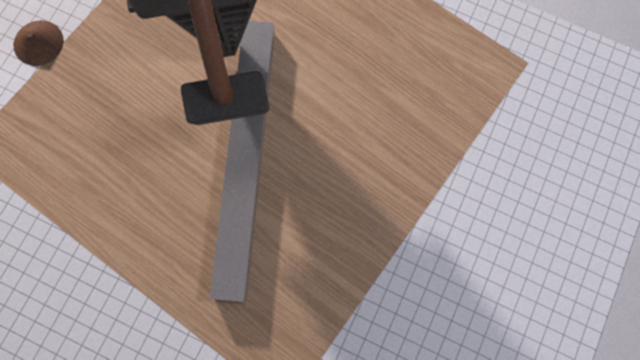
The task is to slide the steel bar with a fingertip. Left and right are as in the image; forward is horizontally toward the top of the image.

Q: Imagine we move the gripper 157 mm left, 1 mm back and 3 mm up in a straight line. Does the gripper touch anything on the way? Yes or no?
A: No
